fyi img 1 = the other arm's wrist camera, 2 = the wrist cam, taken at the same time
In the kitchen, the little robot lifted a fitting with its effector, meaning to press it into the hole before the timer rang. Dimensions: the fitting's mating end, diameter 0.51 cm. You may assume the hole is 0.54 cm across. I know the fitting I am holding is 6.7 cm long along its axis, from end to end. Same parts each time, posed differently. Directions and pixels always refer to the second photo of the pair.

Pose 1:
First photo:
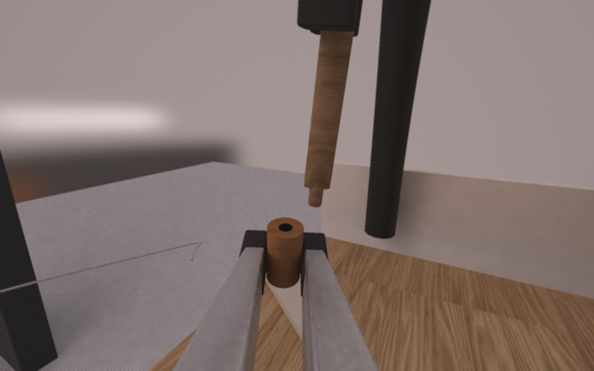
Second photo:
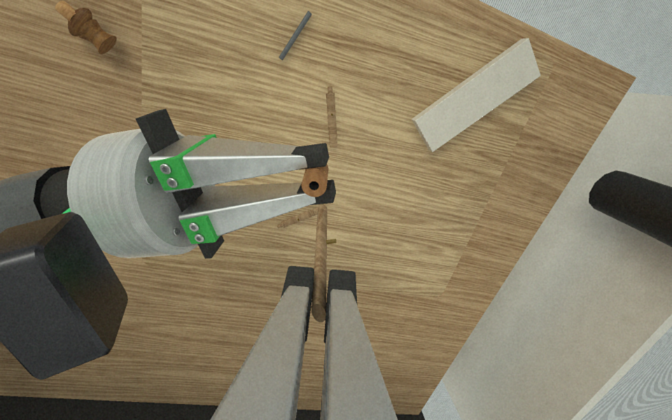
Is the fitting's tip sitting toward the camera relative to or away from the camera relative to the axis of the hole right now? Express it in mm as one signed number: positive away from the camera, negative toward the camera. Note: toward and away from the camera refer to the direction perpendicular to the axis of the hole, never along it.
8.4
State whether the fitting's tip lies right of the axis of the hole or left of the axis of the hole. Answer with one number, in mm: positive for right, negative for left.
6.4
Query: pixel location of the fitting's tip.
x=322, y=208
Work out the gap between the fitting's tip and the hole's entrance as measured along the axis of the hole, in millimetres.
8.5 mm

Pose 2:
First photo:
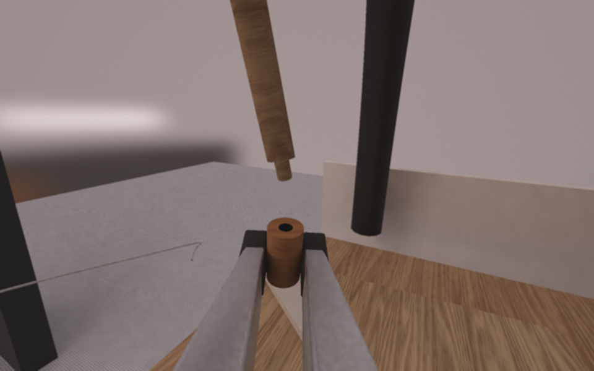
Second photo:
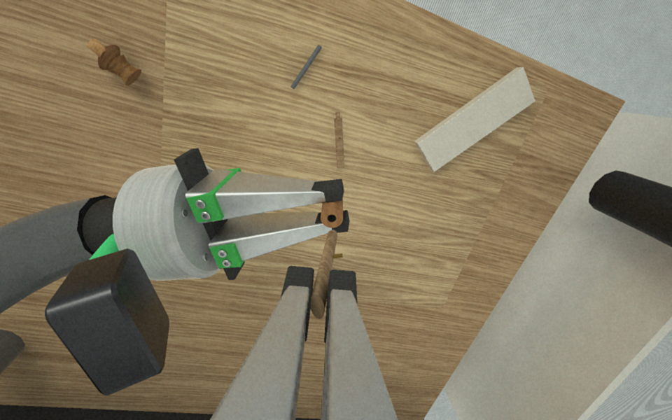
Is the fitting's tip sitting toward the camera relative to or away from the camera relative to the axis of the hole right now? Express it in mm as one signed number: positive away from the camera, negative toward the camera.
-1.4
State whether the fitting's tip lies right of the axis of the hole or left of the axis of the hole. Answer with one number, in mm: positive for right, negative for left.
1.2
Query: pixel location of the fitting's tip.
x=332, y=234
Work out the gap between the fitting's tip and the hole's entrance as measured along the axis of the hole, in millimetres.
19.1 mm

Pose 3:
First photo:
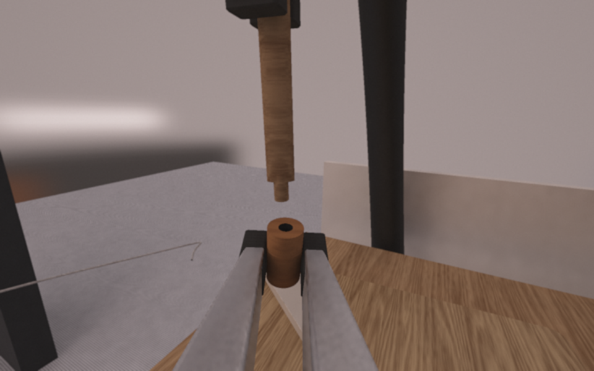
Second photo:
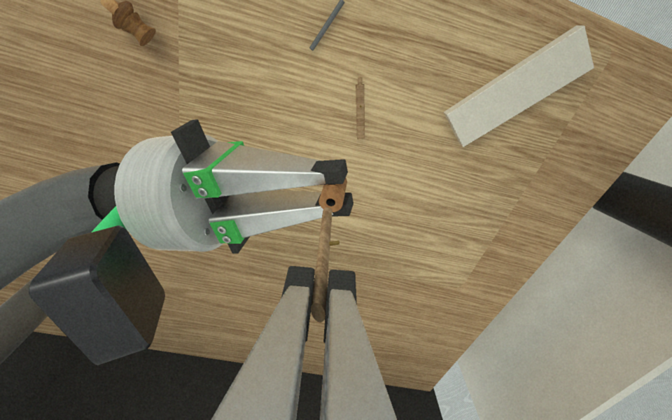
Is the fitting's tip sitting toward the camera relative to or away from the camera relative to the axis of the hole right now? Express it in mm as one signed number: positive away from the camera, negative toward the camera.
-1.9
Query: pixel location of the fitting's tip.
x=327, y=211
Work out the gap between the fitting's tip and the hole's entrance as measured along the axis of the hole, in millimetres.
11.2 mm
